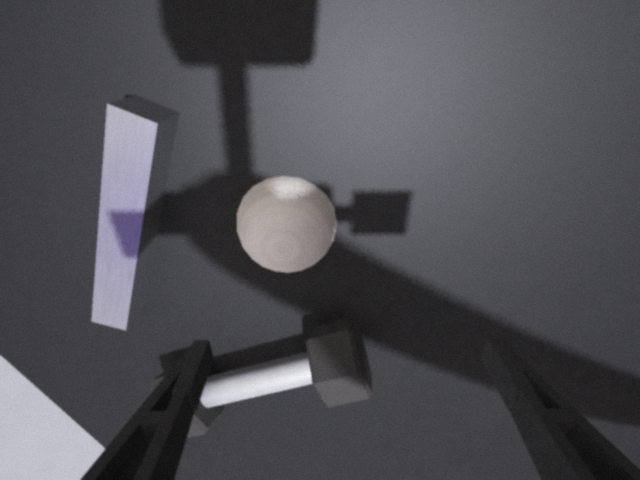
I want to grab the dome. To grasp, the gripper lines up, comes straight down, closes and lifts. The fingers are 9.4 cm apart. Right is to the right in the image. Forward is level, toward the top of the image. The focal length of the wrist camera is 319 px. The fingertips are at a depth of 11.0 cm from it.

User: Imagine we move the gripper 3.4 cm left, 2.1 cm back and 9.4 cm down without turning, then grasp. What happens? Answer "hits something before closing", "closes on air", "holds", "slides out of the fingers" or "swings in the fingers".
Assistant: slides out of the fingers

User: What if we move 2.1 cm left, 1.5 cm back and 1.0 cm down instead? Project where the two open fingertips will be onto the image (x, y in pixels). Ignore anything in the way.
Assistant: (173, 355) and (410, 354)

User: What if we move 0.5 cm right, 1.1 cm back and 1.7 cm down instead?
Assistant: (241, 333) and (470, 332)

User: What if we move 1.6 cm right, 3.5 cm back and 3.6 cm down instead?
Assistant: (276, 337) and (464, 337)

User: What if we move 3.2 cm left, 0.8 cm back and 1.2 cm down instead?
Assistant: (141, 338) and (382, 337)

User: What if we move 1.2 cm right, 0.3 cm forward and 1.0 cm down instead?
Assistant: (250, 321) and (506, 320)

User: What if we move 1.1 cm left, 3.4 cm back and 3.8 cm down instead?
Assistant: (224, 332) and (410, 331)

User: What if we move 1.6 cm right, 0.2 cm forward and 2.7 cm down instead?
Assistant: (268, 291) and (494, 290)
